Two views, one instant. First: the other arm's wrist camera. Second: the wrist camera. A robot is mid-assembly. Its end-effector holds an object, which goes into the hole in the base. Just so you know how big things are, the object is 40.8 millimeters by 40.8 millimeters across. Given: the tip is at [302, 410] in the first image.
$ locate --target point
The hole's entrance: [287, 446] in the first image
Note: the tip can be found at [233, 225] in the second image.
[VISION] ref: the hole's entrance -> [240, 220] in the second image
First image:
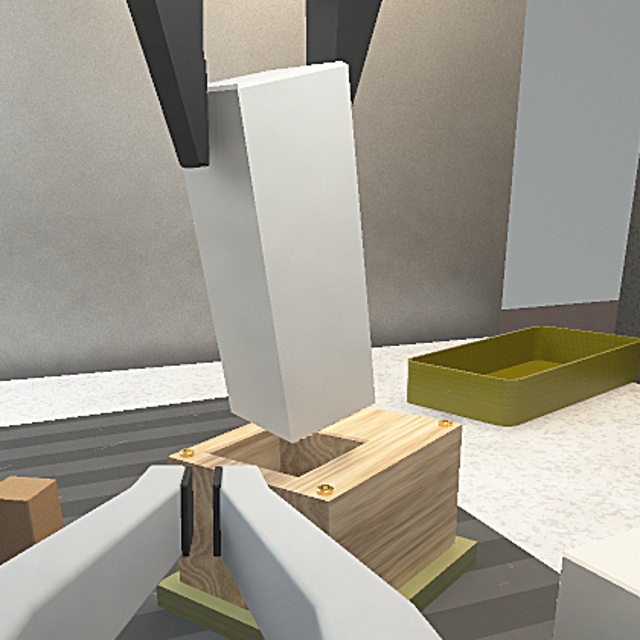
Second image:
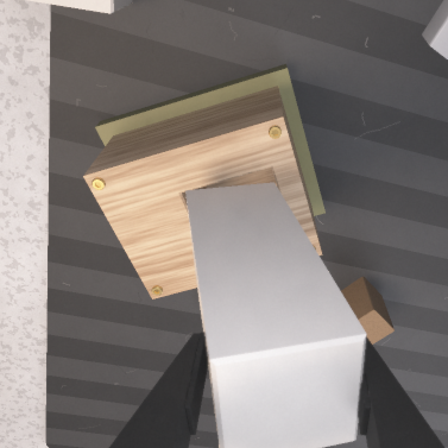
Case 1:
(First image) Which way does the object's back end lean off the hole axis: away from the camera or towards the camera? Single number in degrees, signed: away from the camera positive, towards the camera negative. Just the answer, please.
-9

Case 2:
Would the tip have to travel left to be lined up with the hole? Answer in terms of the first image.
yes

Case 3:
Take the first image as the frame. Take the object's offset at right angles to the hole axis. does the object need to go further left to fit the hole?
yes

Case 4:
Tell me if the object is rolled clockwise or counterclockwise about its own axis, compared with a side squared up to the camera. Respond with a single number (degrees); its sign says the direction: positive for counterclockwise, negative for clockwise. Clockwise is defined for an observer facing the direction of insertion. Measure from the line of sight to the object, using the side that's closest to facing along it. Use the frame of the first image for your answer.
+34

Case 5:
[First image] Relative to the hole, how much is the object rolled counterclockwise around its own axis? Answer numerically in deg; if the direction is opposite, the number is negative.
-16

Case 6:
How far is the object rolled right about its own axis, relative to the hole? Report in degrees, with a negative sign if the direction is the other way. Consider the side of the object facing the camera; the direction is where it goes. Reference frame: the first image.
-16

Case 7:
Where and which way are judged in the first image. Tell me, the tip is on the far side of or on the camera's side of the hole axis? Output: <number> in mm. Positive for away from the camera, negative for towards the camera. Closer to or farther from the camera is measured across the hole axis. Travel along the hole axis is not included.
-3.5

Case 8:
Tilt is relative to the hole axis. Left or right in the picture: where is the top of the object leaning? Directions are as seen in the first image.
Left

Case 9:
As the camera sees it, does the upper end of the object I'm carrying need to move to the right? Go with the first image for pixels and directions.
Yes
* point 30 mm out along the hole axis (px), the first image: [285, 374]
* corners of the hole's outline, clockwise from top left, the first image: [207, 452], [278, 422], [367, 440], [298, 476]
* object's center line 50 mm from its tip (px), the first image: [284, 285]
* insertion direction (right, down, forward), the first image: [0.05, 0.92, 0.39]
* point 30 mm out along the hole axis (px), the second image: [239, 252]
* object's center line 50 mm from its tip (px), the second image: [250, 279]
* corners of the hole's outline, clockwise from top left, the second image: [181, 193], [271, 168], [295, 245], [214, 267]
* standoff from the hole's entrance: 16.2 mm
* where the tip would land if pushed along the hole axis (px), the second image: [234, 209]
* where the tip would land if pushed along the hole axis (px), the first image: [303, 448]

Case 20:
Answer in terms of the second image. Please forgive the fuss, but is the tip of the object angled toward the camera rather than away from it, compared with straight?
No

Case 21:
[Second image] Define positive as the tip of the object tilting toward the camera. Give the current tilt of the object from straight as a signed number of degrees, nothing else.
-5
